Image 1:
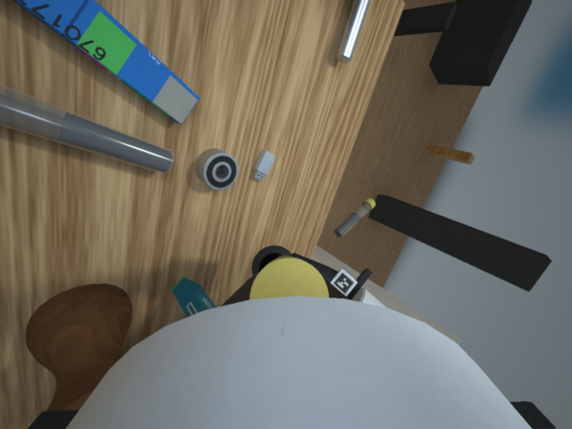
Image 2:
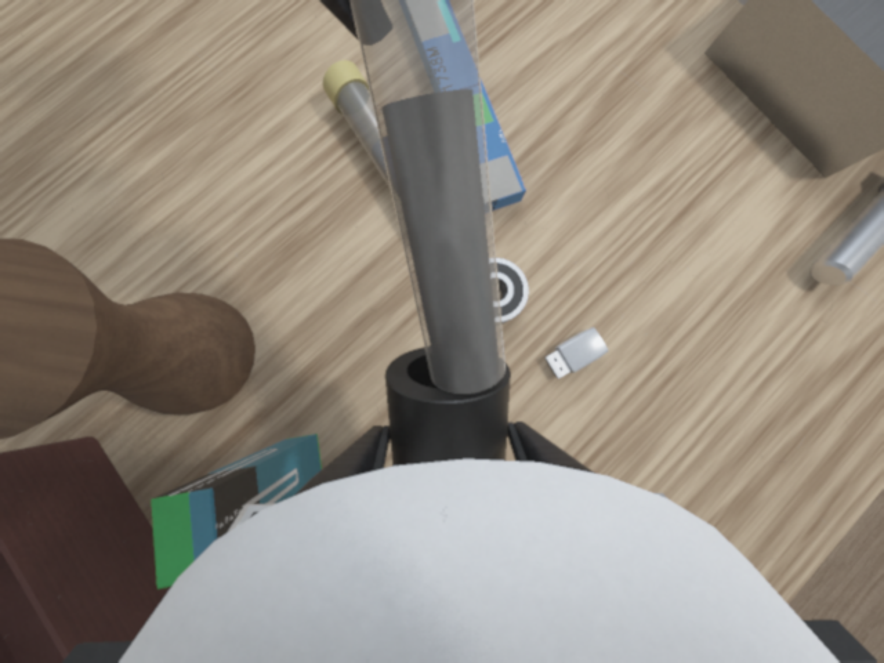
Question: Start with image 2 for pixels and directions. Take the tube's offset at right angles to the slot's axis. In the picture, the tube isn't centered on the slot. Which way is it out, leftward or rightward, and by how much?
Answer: Rightward, 5.9 mm

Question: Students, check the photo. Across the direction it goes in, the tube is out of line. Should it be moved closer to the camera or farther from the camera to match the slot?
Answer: Farther

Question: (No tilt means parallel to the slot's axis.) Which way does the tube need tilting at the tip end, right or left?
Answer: Left

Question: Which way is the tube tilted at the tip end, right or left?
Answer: Right

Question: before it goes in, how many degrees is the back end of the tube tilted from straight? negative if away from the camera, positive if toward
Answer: +8.3°
